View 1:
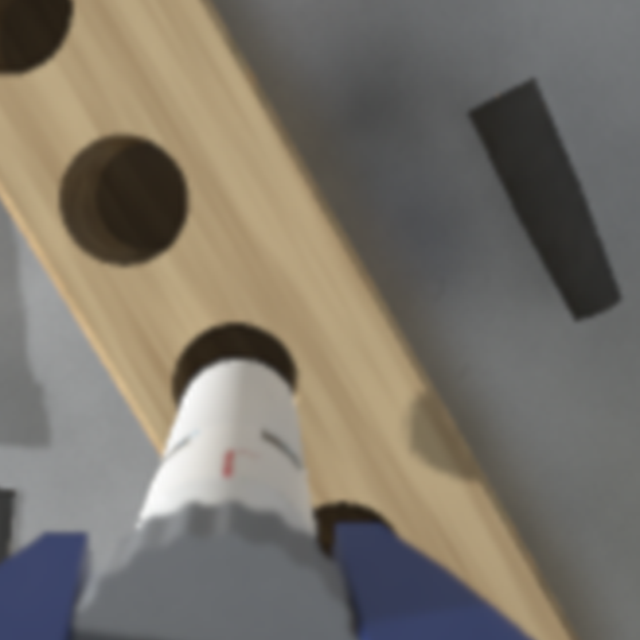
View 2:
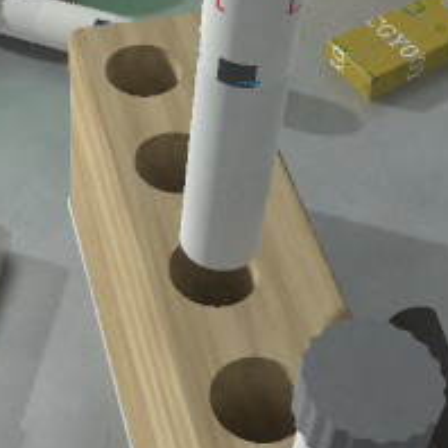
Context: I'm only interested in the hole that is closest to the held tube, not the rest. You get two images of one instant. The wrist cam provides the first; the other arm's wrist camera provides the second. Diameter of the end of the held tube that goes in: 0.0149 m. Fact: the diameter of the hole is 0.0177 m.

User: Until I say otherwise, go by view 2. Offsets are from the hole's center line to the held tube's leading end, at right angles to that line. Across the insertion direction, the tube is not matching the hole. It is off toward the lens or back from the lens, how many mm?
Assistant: Toward the lens, 2.4 mm.
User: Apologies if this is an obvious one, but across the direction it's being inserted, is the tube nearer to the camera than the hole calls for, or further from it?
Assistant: nearer
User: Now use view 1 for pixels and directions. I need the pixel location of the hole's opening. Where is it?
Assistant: (235,385)
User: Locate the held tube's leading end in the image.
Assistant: (239,416)
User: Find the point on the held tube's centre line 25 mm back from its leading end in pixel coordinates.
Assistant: (235,454)
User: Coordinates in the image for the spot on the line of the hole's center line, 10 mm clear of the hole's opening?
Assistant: (234,397)
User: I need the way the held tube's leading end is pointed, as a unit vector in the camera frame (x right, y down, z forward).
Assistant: [0.04, -0.21, 0.98]
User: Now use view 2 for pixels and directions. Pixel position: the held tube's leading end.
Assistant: (219,242)
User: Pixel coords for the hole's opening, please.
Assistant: (213,270)
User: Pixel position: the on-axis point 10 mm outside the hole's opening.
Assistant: (217,237)
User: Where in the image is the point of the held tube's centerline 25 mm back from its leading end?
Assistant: (232,150)
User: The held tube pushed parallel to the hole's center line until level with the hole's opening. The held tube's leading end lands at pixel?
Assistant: (214,280)
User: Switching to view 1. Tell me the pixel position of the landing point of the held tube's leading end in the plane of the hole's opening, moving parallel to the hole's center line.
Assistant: (240,402)
